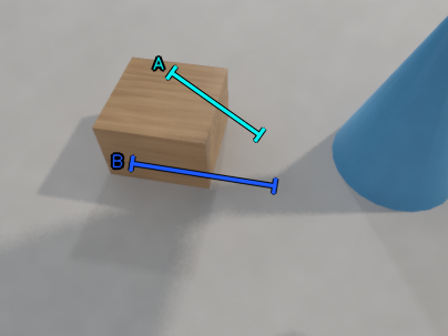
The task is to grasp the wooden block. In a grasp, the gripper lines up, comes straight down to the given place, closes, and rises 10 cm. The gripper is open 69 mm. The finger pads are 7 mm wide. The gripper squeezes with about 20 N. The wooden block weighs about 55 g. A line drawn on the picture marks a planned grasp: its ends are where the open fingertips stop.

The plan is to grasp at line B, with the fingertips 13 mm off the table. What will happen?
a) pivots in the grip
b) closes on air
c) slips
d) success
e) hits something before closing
e
